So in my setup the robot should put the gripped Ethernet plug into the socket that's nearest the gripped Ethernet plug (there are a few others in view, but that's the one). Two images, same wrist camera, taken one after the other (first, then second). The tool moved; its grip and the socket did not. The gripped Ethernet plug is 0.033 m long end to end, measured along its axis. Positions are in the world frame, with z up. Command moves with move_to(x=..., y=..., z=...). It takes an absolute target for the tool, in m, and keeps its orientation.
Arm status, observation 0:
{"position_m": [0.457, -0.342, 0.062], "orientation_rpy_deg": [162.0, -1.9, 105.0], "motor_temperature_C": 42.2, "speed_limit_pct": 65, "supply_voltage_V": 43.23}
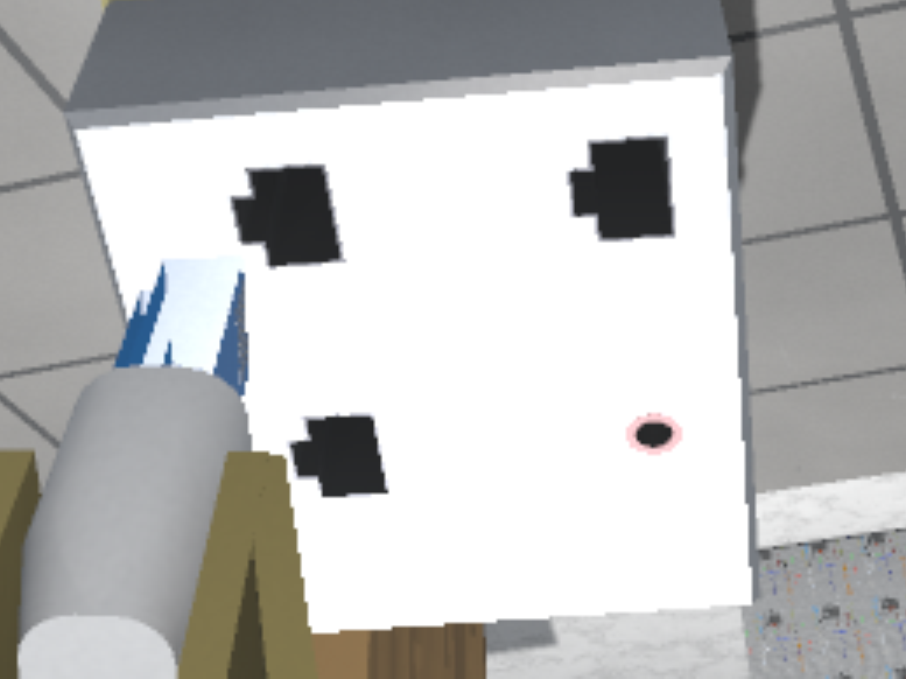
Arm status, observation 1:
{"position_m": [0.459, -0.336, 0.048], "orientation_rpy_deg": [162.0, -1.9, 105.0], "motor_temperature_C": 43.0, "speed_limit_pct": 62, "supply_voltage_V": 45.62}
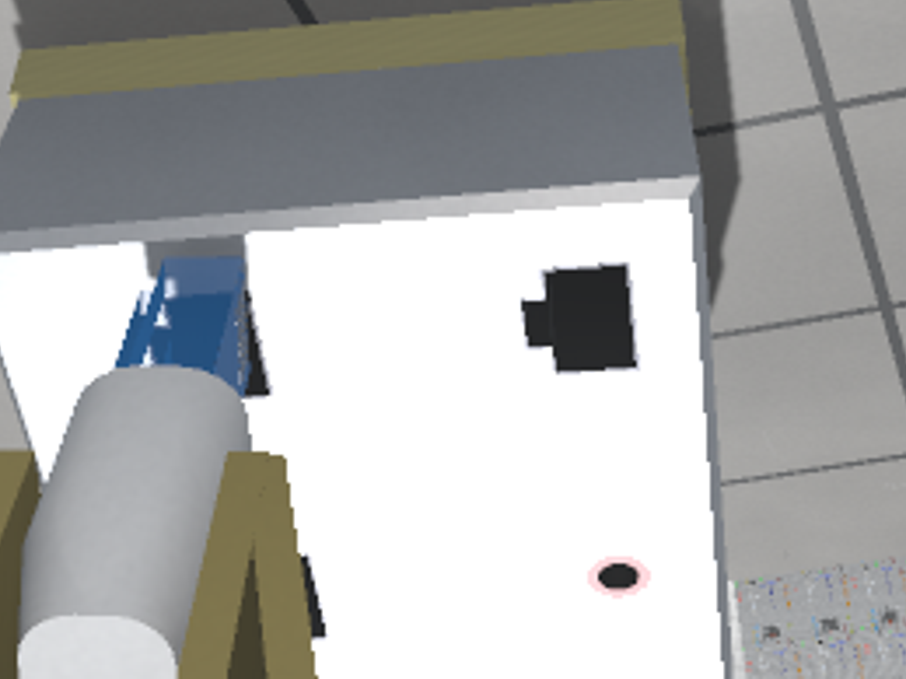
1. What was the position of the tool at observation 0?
[0.457, -0.342, 0.062]
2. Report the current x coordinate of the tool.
0.459
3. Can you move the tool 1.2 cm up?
move_to(x=0.459, y=-0.336, z=0.060)
